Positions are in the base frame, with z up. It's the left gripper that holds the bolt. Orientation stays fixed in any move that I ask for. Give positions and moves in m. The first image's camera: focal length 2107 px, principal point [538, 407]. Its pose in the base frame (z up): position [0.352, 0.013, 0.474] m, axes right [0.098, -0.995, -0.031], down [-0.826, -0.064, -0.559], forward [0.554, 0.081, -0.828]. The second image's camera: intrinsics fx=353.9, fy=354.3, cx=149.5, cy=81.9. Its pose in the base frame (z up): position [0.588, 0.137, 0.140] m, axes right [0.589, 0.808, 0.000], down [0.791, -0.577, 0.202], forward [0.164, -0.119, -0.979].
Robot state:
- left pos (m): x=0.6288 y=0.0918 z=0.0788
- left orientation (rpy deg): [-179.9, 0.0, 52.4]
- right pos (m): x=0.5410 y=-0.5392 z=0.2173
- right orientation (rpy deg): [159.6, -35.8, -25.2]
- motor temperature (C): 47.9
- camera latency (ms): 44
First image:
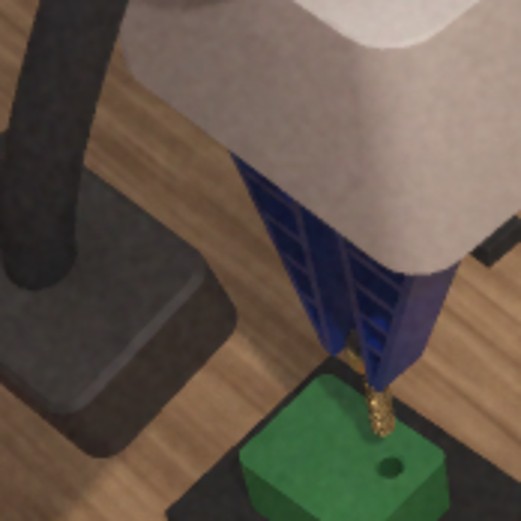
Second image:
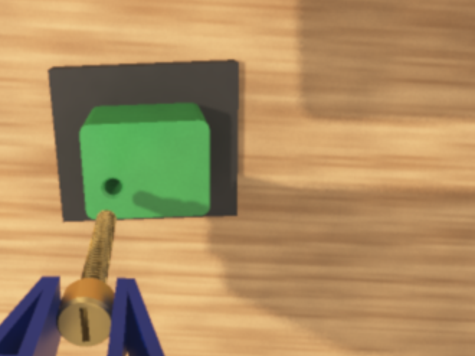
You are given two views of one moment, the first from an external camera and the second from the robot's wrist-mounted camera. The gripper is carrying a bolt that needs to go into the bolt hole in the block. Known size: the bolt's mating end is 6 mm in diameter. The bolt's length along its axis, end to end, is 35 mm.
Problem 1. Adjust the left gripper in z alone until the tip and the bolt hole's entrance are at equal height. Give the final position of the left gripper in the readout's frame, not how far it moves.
x=0.6288 y=0.0918 z=0.0610
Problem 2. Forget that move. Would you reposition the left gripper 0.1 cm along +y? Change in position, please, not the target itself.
x=0.0000 y=0.0010 z=0.0000
